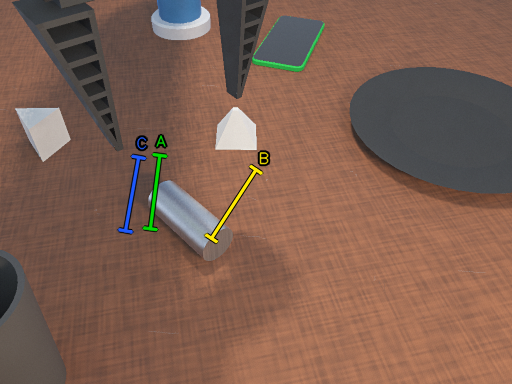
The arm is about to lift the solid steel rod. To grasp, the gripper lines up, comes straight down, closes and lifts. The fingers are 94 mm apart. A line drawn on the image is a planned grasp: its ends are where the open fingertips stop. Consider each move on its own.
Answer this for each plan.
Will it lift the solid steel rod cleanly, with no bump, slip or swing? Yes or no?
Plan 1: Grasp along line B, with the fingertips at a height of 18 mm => No
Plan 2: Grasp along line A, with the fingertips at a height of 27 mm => No
